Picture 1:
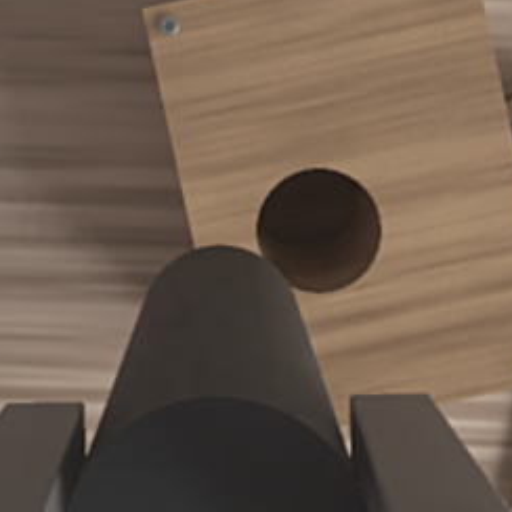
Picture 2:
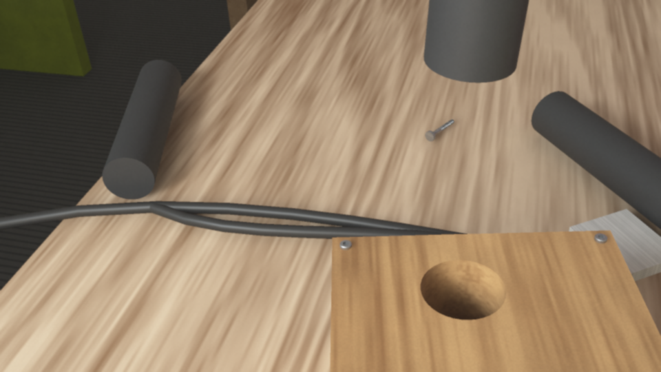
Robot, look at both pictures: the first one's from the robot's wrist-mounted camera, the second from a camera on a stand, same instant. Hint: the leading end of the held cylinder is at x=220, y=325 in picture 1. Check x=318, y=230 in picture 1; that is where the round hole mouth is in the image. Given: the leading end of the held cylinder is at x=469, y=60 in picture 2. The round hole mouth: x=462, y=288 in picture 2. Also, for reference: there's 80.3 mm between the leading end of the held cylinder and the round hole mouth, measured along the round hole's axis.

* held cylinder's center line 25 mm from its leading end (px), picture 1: x=220, y=351
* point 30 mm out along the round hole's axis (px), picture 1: x=327, y=252
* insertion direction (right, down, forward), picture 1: [0.01, 0.00, 1.00]
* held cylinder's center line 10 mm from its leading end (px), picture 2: x=473, y=32
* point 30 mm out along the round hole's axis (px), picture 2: x=468, y=225
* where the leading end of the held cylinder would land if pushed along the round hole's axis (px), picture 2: x=455, y=244
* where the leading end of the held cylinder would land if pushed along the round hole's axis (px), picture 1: x=222, y=249
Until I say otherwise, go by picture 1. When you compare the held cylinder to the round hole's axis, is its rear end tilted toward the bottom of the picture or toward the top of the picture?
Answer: up
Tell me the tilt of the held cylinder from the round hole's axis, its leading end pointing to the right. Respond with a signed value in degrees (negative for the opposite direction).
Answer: 0
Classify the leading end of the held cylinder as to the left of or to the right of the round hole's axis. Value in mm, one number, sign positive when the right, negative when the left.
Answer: -24.0
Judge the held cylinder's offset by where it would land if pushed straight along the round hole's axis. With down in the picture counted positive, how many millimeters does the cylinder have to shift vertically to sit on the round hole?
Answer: -4.8 mm
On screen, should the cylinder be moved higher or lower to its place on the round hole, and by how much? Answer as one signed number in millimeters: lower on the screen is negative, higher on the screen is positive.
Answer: +4.8 mm
